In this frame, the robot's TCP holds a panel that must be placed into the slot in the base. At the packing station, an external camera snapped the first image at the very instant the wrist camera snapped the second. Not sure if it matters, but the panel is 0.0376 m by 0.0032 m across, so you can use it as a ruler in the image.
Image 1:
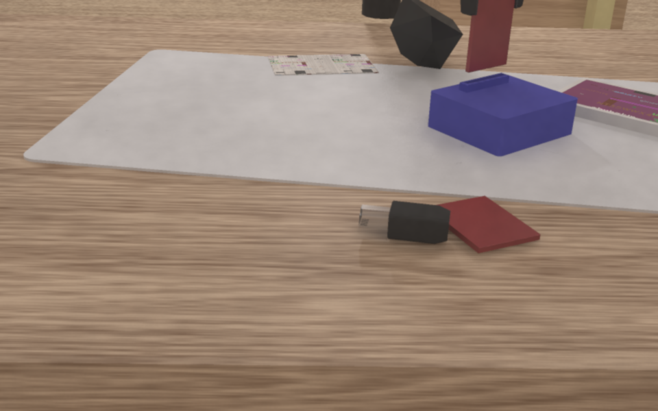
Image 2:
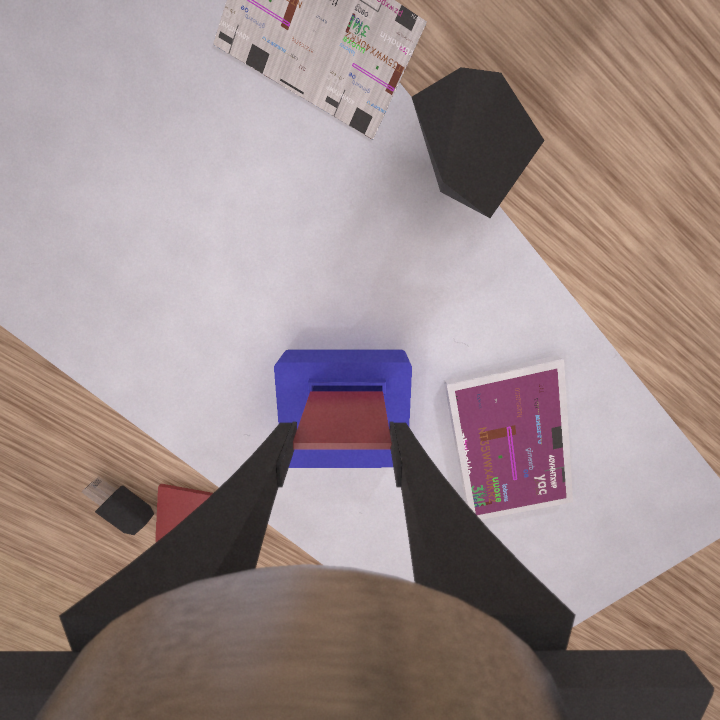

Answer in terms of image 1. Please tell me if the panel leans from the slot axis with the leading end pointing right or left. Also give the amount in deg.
0.0°
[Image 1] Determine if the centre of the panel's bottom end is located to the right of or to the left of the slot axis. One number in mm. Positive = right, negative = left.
0.0
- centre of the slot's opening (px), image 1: (484, 78)
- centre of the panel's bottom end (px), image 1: (486, 68)
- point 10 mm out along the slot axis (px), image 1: (486, 64)
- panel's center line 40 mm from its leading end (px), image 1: (493, 9)
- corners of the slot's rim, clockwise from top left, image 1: (463, 82), (501, 73), (505, 74), (467, 83)
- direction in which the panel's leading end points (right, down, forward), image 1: [-0.03, 0.90, 0.44]
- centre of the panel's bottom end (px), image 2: (346, 394)
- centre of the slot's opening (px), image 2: (347, 388)
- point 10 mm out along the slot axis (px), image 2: (346, 396)
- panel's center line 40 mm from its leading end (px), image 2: (343, 433)
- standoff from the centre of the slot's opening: 7.3 mm
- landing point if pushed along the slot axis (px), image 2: (347, 388)
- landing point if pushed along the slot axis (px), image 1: (484, 78)
